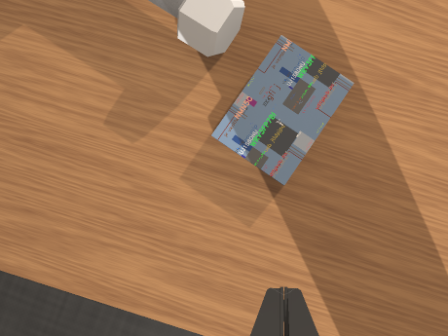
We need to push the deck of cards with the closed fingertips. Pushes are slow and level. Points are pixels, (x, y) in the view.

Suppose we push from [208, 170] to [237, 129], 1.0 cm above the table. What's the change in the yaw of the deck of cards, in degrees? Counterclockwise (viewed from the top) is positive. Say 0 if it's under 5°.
-8

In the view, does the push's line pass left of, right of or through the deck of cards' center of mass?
Left of it

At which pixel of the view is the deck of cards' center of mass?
[282, 111]

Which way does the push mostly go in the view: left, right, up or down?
up
